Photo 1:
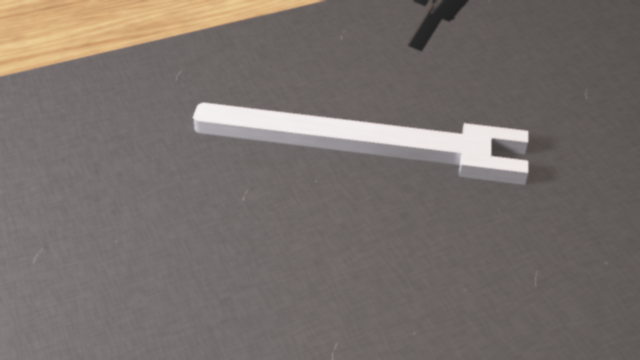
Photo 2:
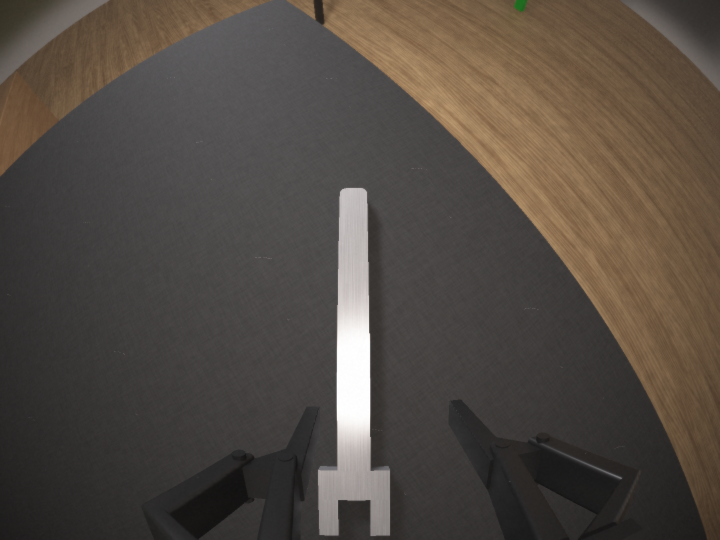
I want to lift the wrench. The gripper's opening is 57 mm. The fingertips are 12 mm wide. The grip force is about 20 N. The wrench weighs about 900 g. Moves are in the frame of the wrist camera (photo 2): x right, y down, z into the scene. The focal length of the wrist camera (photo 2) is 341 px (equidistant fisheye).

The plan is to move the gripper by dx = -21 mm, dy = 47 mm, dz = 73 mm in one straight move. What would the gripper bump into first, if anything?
Nothing

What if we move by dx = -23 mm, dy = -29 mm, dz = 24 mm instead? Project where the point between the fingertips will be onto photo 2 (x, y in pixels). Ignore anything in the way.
[335, 342]

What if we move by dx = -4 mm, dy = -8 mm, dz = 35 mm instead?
[374, 377]

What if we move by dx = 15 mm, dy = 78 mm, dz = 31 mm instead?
[403, 507]

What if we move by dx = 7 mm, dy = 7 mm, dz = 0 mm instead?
[401, 431]
